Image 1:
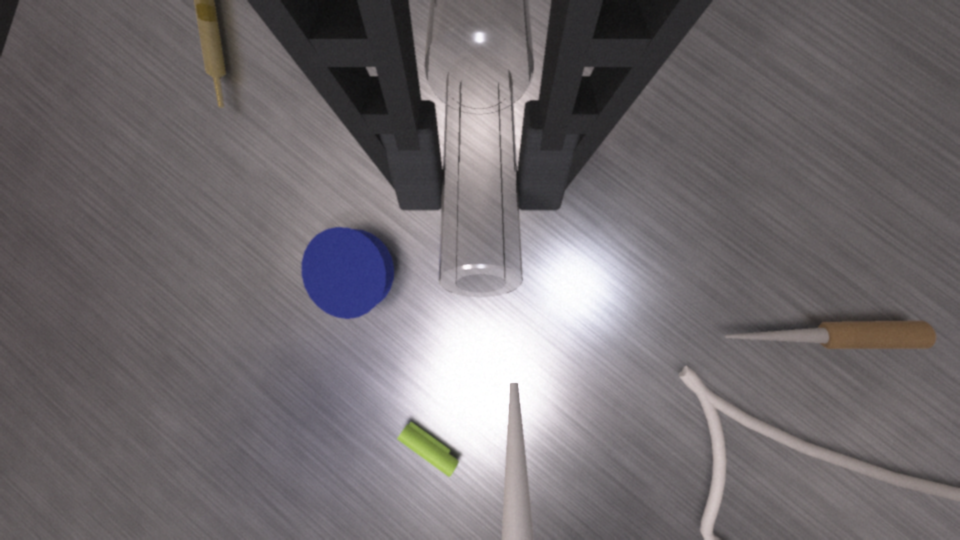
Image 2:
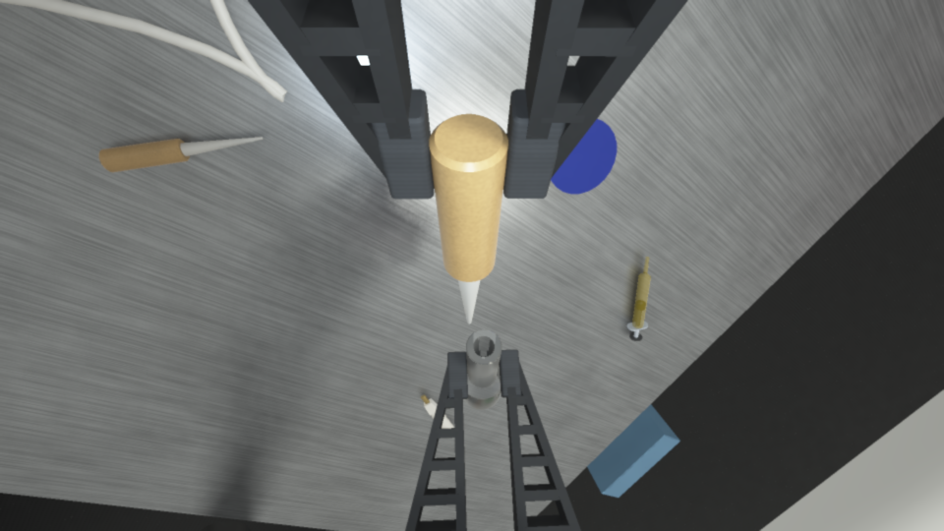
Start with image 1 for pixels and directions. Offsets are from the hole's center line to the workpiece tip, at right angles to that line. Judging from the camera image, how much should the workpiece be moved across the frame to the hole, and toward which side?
5 mm toward the left
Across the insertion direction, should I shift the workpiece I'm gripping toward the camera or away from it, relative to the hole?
I should shift it toward the camera.
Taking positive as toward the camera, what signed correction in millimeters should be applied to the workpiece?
+5 mm
